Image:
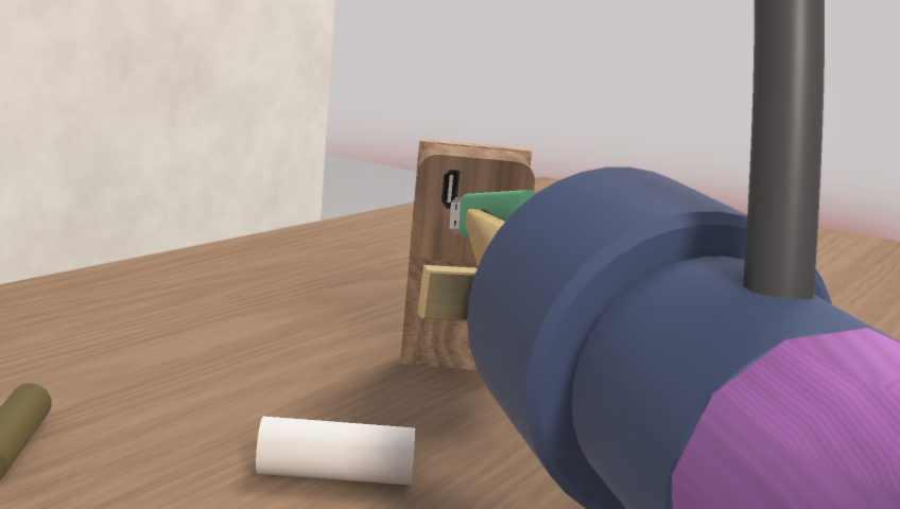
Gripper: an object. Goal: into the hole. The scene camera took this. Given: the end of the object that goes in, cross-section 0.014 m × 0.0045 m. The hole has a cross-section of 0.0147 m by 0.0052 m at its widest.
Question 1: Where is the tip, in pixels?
[454, 216]
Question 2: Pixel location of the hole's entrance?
[450, 189]
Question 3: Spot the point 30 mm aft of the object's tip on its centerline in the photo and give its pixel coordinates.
[498, 214]
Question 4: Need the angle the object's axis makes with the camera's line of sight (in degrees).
31°
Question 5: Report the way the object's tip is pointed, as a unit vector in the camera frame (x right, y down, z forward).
[-0.51, -0.02, 0.86]
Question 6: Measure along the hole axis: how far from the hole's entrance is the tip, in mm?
Unclear when looking along the axis: probably 15 to 59 mm. A look from the side would settle it.
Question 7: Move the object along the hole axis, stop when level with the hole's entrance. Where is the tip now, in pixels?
[454, 205]
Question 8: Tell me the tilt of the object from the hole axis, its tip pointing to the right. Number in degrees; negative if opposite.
-30
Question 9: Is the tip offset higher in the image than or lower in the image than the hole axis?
Lower
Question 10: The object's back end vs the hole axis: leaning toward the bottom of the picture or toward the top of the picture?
Up
